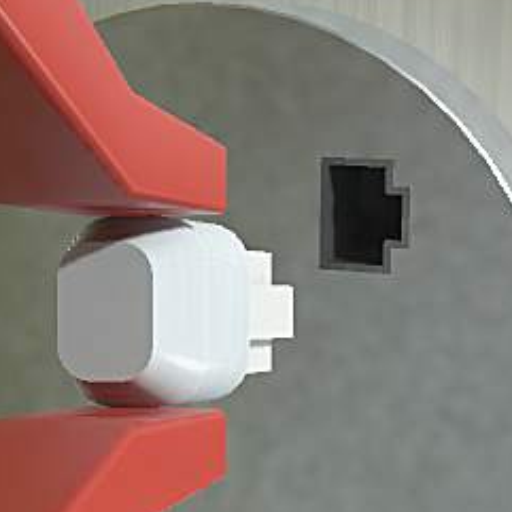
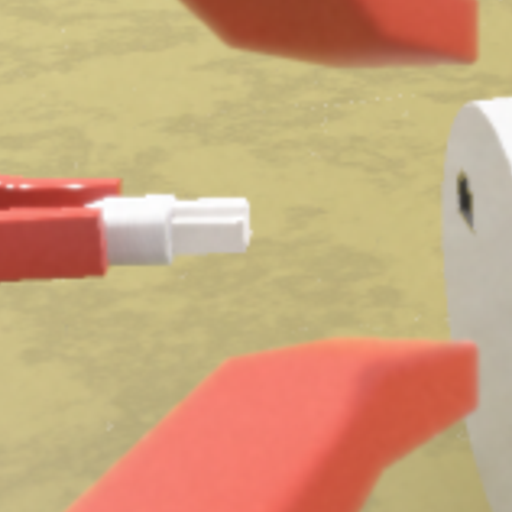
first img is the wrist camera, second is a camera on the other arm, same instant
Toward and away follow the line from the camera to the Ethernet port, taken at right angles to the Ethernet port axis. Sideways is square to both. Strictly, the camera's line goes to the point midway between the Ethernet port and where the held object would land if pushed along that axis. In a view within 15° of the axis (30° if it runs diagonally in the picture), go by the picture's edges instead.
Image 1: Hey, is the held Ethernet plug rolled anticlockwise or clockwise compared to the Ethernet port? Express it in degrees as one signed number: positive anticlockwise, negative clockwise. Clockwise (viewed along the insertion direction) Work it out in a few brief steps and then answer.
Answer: Across its leading end, its midline runs from [240, 370] to [240, 253]
Matched to the Ethernet port, that would run from [236, 369] to [244, 253]
So it's rolled about 4° anticlockwise
So: +4
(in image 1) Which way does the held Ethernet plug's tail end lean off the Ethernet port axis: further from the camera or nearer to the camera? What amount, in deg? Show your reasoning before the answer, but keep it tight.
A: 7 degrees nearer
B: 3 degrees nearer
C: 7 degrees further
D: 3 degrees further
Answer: Leading end at [240, 311]
30 mm back along its center line: [127, 311]
If it were straight, that would be at [117, 379]
The difference has a component of 36.9 px nearer to the camera
At about 10.77 px/mm, that's 36.9 / 10.77 = 3.4 mm
Its tail end leans asin(3.4 / 30) = 7° that way, so its leading end points further from the camera
So: A
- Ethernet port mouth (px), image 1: [356, 215]
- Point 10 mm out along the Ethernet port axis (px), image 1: [332, 226]
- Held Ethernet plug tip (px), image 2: [247, 228]
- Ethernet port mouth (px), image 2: [465, 202]
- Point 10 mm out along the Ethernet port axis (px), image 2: [418, 208]
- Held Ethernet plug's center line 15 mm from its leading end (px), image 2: [174, 230]
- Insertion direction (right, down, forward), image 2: [0.98, -0.11, 0.18]
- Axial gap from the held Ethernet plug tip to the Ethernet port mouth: 46.1 mm
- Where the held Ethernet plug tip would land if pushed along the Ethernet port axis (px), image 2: [469, 202]
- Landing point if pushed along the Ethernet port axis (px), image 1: [365, 242]
